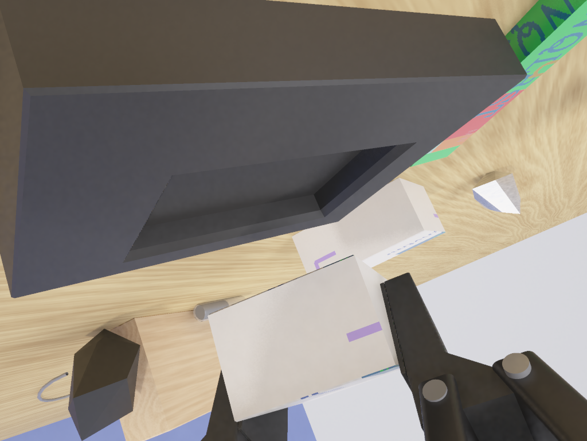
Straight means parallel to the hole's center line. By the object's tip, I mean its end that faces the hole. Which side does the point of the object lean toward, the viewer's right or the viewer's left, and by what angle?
The viewer's right, 4°
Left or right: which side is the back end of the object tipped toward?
Left
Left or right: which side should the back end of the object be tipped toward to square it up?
Right
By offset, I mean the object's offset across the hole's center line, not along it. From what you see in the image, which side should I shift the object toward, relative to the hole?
The left
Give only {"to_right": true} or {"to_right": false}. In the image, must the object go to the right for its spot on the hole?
{"to_right": false}
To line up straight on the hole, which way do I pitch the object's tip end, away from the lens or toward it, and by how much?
Toward the lens, 6°
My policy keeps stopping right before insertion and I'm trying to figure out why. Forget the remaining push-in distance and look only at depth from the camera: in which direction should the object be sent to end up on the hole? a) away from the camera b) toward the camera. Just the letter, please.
b
